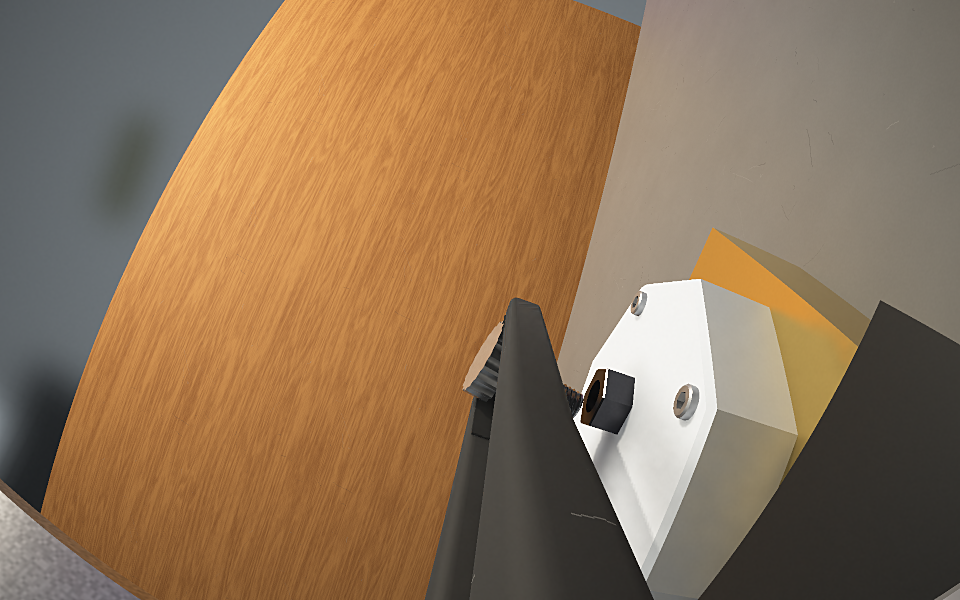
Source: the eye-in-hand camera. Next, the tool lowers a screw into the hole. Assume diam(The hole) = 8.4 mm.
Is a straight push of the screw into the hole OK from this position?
No. Tilt the screw's tail end 11 deg toward the bottom of the picture and 5 deg away from the viewer, pivoting on its leading end. Move the screw 4 mm toward the top of the picture and 3 mm toward the viewer. Then push it straight in.

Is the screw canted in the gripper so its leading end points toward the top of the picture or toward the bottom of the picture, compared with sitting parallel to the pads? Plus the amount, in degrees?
down, 12 deg

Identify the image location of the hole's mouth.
(592, 396)

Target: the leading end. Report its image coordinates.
(575, 407)

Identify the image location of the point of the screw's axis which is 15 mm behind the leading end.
(524, 379)

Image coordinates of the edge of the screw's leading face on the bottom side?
(567, 421)

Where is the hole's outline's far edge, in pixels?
(588, 395)

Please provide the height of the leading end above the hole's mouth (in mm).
2 mm

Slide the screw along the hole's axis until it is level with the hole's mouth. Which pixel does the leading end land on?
(584, 410)
